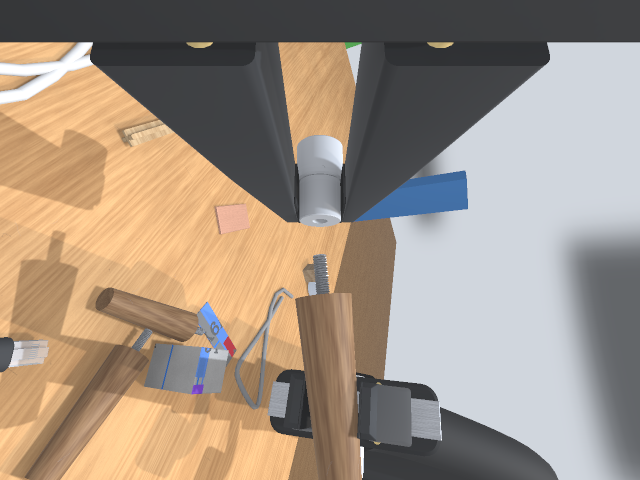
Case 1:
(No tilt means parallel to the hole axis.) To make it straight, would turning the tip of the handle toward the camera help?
Yes
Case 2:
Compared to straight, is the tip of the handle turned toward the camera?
No
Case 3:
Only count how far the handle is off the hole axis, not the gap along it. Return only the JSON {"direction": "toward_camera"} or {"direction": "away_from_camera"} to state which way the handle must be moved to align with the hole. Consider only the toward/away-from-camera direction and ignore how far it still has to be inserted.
{"direction": "away_from_camera"}
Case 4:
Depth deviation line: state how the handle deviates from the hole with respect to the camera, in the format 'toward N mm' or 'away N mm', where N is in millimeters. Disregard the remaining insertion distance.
toward 3 mm
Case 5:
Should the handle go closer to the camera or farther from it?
Farther
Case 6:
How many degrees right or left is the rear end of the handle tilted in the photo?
5° right.
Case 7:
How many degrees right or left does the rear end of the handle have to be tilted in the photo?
5° left.
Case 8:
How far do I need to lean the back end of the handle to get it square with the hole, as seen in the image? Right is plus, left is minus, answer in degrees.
-5°
